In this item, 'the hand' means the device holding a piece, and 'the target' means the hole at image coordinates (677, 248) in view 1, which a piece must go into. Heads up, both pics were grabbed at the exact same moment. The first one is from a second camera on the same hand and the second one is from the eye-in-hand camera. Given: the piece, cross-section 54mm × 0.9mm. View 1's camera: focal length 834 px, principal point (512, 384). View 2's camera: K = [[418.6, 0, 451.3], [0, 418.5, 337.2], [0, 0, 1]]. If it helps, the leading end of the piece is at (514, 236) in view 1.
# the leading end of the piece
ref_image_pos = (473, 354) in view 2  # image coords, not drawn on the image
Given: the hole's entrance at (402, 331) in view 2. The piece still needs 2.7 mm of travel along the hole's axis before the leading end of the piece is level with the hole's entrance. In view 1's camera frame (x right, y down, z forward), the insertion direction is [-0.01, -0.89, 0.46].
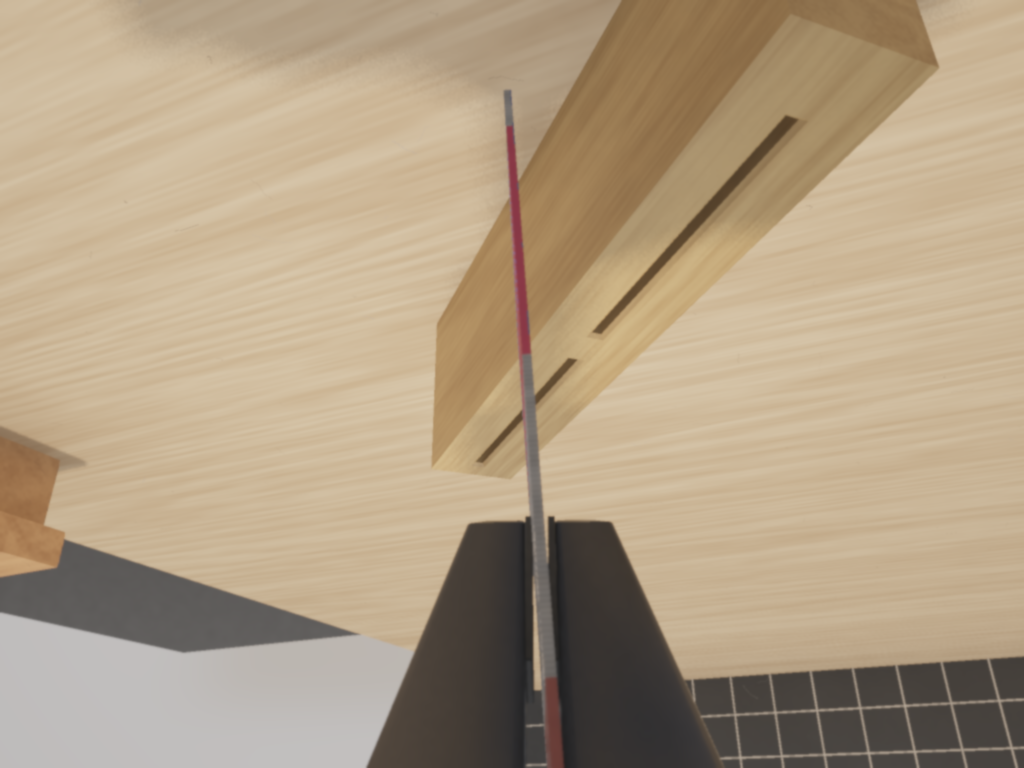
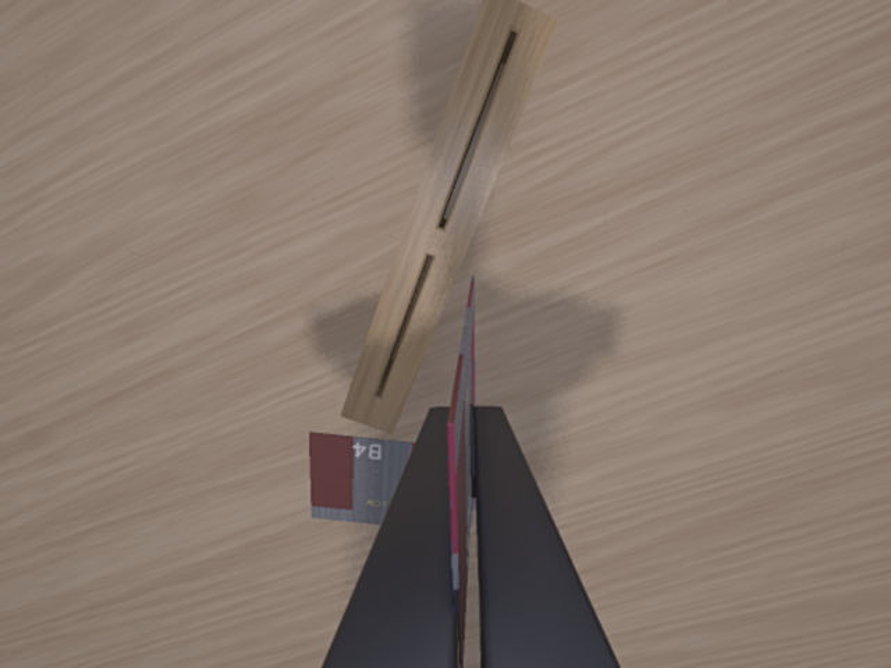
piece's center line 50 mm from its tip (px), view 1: (539, 588)
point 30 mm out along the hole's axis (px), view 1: (699, 430)
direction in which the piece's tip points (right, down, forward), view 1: [-0.06, -0.88, 0.46]
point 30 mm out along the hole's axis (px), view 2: (386, 368)
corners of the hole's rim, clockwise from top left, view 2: (426, 256), (432, 258), (380, 397), (375, 396)
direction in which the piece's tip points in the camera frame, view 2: [0.08, -0.35, 0.93]
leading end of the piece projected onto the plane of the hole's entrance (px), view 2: (473, 351)
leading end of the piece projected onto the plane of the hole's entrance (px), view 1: (514, 220)
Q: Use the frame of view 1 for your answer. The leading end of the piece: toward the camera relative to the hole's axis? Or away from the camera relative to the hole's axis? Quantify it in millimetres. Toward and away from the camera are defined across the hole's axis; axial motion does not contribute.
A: toward, 10.0 mm
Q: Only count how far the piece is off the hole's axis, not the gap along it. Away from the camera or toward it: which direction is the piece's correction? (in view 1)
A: Away from the camera.
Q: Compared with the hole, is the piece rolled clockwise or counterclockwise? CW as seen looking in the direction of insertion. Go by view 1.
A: counterclockwise
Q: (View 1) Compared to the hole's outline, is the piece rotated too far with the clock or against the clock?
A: against
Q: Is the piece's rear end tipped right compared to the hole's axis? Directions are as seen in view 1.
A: yes
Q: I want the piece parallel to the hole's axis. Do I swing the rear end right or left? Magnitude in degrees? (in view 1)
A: left, 3°
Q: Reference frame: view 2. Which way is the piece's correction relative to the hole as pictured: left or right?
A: Left
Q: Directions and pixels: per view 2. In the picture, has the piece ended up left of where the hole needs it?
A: No
